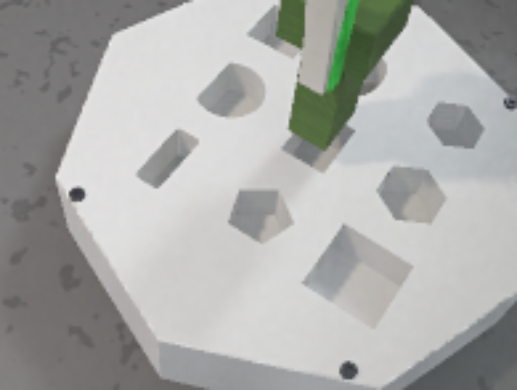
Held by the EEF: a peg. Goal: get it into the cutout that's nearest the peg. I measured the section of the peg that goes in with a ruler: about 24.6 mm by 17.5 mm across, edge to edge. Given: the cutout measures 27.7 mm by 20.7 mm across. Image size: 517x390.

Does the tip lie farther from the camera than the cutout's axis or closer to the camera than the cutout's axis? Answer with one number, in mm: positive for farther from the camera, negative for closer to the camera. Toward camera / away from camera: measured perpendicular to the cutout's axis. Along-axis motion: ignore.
0
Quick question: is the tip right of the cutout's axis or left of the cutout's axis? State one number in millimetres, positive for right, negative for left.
-1
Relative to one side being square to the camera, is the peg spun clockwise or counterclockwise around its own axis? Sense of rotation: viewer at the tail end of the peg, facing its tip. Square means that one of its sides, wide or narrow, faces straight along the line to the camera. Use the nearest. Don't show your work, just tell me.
Clockwise
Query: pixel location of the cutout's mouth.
(318, 139)
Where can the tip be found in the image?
(321, 121)
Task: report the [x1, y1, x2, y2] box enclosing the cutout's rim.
[280, 106, 356, 174]
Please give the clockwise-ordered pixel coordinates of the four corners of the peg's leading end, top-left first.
(318, 92), (354, 112), (325, 151), (287, 129)
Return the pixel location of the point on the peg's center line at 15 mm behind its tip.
(327, 97)
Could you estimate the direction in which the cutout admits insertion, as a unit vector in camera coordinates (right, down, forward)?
[0.02, 0.47, 0.88]
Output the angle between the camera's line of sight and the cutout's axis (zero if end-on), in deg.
38 degrees
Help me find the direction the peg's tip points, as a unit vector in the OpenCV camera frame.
[0.02, 0.47, 0.88]
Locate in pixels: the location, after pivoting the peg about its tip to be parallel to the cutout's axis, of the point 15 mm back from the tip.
(327, 97)
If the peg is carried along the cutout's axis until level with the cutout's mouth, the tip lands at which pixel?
(317, 138)
